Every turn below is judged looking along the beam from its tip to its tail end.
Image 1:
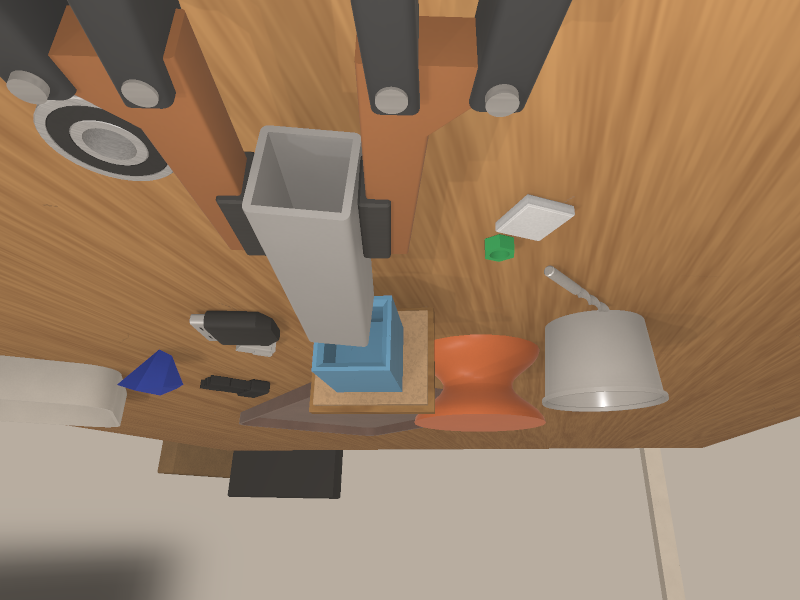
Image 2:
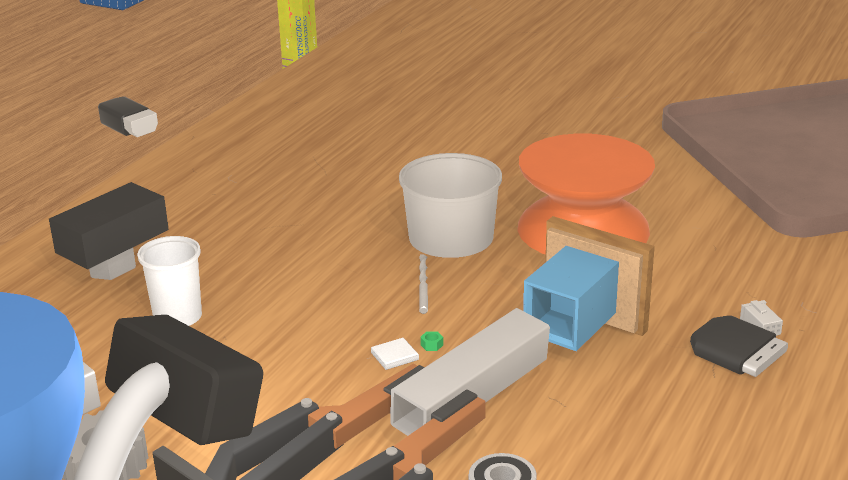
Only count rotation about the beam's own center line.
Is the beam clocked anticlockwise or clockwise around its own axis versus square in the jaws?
Anticlockwise
